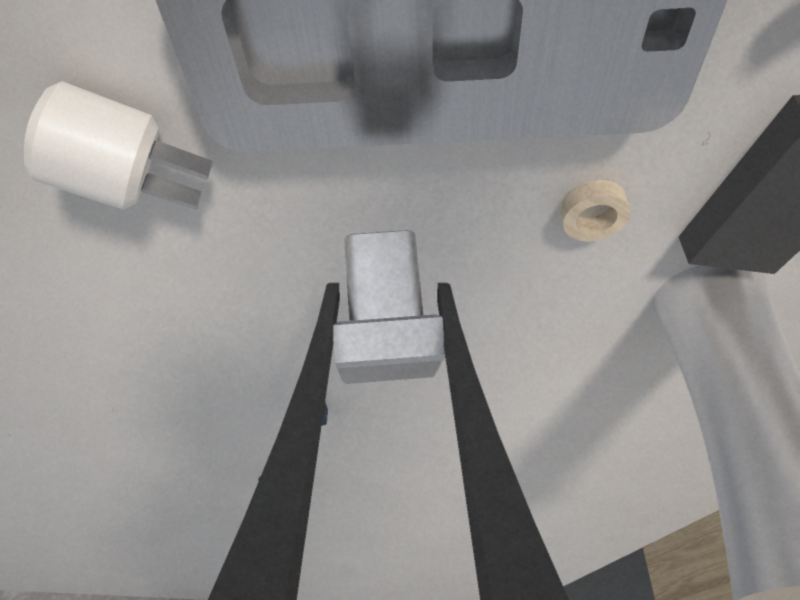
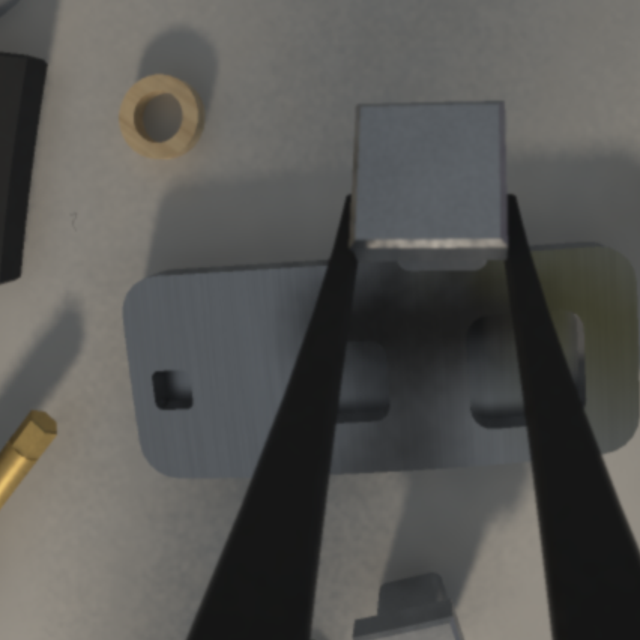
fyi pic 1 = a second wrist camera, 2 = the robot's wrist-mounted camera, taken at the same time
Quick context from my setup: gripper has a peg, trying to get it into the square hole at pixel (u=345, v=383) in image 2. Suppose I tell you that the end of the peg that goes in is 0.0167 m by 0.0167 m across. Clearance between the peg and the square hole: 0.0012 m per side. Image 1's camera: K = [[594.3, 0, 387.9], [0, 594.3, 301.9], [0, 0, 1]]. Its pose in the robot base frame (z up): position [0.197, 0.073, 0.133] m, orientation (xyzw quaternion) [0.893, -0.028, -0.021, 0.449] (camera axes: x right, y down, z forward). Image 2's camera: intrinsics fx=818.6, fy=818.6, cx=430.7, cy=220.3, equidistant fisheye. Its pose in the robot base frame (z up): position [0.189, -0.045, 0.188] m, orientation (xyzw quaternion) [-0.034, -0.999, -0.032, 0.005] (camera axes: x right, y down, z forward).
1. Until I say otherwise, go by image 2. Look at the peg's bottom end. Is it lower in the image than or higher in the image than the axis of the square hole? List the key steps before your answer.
Tip at (442, 227), square hole at (345, 383)
Gap along the axis ≈ 26.6 mm
Pushed straight in, it lands at (439, 218)
Its miss has a component of 165.2 px toward the top of the picture
Scale that way ≈ 4.47 px/mm
Offset = 165.2 / 4.47 = 37.0 mm
=> higher
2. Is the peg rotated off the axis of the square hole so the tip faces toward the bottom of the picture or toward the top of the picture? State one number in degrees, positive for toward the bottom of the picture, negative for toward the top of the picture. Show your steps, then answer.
Tip at (442, 227)
30 mm back along its center line: (429, 173)
If it were straight, that would be at (447, 241)
The difference has a component of 67.8 px toward the top of the picture
At about 6.65 px/mm, that's 67.8 / 6.65 = 10.2 mm
Its tail end leans asin(10.2 / 30) = 20° that way, so its tip points toward the bottom of the picture
=> 20
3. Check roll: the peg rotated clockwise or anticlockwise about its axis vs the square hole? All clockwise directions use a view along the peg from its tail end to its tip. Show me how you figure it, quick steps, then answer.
Across its tip, its midline runs from (397, 227) to (487, 226)
Matched to the square hole, that would run from (397, 230) to (487, 223)
So it's rolled about 4° clockwise
=> clockwise
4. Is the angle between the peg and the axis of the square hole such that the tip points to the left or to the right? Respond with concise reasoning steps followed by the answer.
Tip at (442, 227)
30 mm back along its center line: (429, 173)
If it were straight, that would be at (447, 241)
The difference has a component of 18.4 px to the left
At about 6.66 px/mm, that's 18.4 / 6.66 = 2.8 mm
Its tail end leans asin(2.8 / 30) = 5° that way, so its tip points to the right
=> right
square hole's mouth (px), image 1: (476, 41)
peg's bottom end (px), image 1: (379, 245)
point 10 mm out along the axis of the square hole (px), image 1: (479, 67)
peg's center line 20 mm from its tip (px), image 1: (386, 324)
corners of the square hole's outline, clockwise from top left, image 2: (300, 344), (384, 339), (391, 420), (308, 424)
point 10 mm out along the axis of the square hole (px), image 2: (341, 395)
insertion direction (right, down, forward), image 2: [-0.01, -0.06, 1.00]
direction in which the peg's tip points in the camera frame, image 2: [0.08, 0.28, 0.96]
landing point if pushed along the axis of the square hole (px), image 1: (381, 171)
